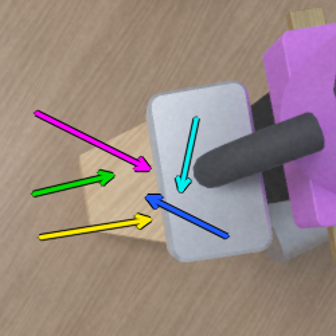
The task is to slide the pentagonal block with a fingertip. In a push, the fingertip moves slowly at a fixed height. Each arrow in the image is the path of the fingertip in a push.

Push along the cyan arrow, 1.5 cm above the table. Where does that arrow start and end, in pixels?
From (196, 119) to (181, 189)

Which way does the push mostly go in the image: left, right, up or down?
down

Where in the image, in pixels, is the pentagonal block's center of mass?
(134, 187)

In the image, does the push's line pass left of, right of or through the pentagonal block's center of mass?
Right of it

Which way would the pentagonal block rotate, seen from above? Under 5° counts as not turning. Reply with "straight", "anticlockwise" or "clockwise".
clockwise
